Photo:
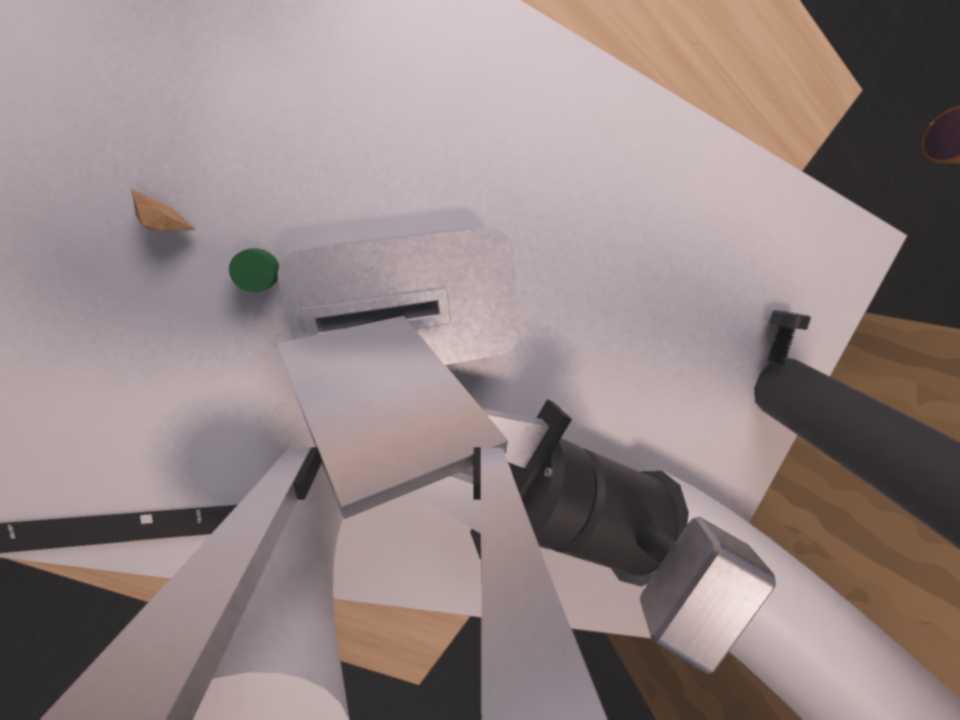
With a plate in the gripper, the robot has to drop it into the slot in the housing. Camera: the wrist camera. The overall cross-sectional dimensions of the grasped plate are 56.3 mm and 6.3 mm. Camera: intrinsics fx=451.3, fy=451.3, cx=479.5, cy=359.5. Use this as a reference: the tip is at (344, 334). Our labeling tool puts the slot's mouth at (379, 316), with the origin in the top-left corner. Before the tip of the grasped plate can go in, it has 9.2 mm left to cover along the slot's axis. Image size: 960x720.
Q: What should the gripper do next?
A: Swing the plate's back end 18° to the left and 18° toward the top of the picture, pivoting on its tip. Roll it 3° anticlockwise, as seen from its back end. Move the plate 15.4 mm to the right and 5.7 mm toward the top of the picture. Then guide it straight in.
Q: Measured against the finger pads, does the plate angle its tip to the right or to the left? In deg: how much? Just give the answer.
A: left, 30°
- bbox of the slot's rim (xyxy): [314, 300, 439, 333]
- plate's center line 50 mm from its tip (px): (385, 401)
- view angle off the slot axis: 11°
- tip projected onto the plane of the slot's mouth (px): (345, 330)
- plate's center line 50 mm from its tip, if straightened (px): (337, 367)
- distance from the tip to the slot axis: 16.5 mm
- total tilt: 26°
